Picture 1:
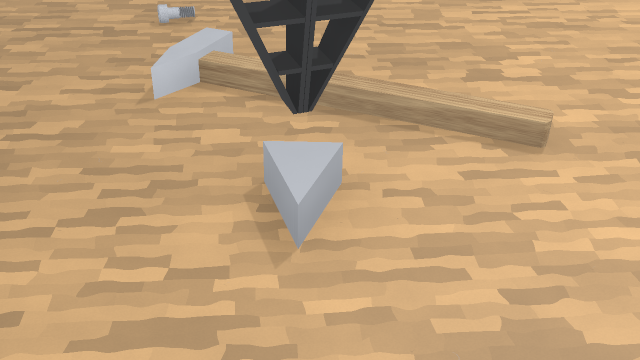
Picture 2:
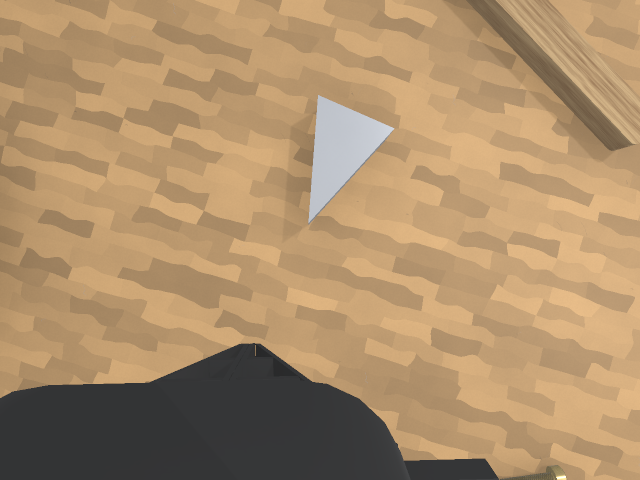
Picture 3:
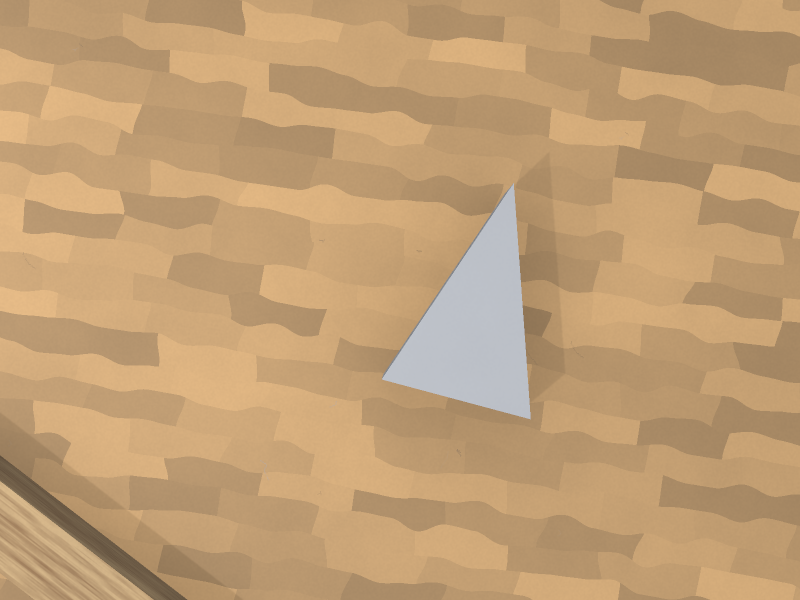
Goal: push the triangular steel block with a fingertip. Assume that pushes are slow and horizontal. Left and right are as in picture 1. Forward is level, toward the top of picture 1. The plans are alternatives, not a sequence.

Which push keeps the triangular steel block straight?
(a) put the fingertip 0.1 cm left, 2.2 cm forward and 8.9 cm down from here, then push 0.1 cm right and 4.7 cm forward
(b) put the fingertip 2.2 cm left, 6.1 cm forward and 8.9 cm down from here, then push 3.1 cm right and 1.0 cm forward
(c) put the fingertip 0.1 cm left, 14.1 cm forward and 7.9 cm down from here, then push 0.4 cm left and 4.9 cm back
(a)
